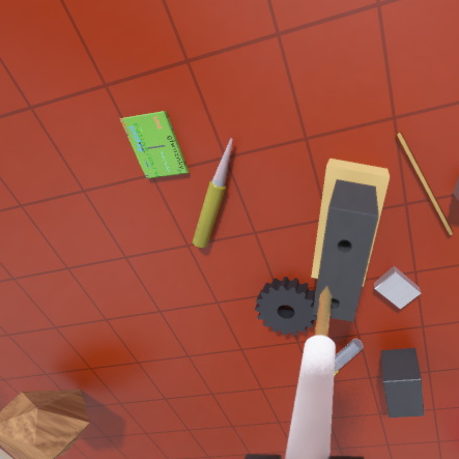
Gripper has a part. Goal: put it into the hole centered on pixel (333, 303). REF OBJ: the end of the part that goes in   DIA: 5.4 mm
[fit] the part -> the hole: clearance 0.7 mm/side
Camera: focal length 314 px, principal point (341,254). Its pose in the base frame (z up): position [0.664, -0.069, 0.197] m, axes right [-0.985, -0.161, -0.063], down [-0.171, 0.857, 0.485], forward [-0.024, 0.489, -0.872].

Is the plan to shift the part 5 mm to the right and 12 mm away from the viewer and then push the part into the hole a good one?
Not yet. Swing the part's rear end 2° to the left, pivoting on its leading end. Then make that move, and slide it straight in.
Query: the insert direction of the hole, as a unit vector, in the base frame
[0.00, 0.00, -1.00]
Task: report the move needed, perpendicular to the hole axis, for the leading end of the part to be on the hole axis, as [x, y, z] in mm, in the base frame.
[-5.0, 11.7, 0.0]
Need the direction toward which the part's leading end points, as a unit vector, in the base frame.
[0.04, 0.02, -1.00]
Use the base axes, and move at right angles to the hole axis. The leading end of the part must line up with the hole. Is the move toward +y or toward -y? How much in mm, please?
+y, 12 mm
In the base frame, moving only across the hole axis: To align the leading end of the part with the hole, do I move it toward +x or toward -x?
-x
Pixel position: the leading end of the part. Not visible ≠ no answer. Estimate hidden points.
(326,286)
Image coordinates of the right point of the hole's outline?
(340,304)
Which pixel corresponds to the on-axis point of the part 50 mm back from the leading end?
(318,364)
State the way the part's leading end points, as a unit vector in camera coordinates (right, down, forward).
[0.02, -0.48, 0.88]
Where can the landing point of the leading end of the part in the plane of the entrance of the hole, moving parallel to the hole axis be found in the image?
(327,284)
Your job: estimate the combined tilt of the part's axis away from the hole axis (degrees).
2°
